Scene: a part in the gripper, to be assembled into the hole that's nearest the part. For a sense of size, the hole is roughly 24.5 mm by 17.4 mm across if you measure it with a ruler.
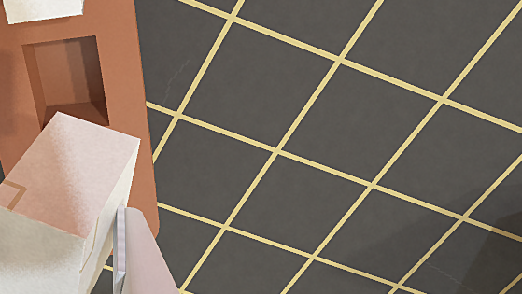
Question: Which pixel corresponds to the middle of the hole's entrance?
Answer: (67, 86)
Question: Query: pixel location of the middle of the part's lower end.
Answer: (91, 172)
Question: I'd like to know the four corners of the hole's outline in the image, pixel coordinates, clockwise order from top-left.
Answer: (21, 44), (95, 35), (109, 125), (41, 133)
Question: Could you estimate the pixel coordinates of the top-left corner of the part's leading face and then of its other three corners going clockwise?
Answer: (57, 110), (140, 138), (122, 228), (49, 200)
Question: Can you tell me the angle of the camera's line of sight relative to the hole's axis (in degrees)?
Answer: 28.4 degrees
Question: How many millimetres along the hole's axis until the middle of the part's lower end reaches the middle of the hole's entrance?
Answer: 35.4 mm
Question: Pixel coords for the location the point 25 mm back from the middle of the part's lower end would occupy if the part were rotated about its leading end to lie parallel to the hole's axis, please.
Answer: (86, 271)
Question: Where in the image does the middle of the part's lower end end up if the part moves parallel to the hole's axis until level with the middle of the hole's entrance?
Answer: (96, 83)
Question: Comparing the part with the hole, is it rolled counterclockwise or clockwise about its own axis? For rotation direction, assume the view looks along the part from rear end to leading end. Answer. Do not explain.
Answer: Clockwise
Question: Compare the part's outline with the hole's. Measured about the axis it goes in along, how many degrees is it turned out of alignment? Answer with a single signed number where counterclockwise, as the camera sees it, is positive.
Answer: -15.9 degrees
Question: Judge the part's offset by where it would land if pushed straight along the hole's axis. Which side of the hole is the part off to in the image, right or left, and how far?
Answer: Right, 6.8 mm
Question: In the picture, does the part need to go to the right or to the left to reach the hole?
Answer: It needs to go to the left.
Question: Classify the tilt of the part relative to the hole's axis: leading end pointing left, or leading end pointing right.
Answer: Right
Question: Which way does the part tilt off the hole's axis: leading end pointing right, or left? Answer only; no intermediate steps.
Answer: Right
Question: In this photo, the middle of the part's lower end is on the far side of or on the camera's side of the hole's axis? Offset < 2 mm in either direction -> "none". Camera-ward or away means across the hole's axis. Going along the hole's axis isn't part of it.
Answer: none
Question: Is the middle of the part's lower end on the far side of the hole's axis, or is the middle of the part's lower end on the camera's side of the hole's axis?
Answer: Camera's side
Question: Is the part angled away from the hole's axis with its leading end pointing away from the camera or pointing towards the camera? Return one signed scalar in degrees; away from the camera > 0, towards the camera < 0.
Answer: -5.7
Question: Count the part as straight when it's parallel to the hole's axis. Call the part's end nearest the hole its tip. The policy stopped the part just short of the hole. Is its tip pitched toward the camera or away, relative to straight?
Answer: Its tip is pitched toward the camera.
